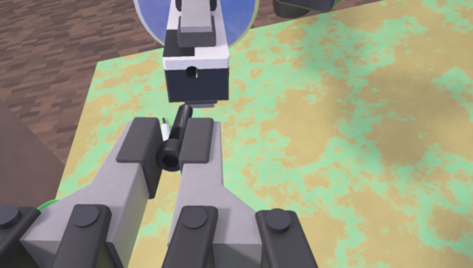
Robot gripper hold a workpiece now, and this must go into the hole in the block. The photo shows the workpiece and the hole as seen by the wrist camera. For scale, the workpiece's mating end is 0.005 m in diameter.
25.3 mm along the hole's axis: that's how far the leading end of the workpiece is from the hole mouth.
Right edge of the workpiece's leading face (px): (193, 110)

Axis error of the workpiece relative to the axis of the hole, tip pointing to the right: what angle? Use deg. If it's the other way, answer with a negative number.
7

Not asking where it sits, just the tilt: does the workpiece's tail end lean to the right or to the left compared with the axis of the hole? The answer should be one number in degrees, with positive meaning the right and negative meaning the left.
-7
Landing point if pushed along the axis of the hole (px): (187, 70)
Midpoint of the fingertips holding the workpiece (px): (176, 137)
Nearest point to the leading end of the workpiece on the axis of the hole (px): (191, 111)
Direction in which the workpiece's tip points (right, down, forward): [0.01, -0.53, 0.85]
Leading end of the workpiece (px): (185, 110)
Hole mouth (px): (192, 72)
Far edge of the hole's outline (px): (192, 78)

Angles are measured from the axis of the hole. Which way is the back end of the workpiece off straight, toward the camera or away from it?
Toward the camera, by 8°.

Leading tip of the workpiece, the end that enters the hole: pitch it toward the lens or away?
Toward the lens
